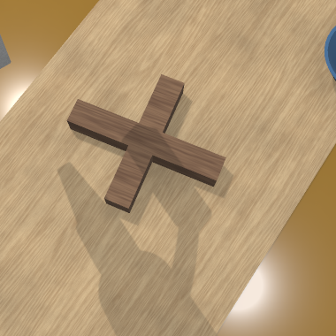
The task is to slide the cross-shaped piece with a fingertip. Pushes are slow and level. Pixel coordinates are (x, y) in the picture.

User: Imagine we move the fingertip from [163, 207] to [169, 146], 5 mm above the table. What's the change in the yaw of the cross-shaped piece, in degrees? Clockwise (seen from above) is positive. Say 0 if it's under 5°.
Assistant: -18
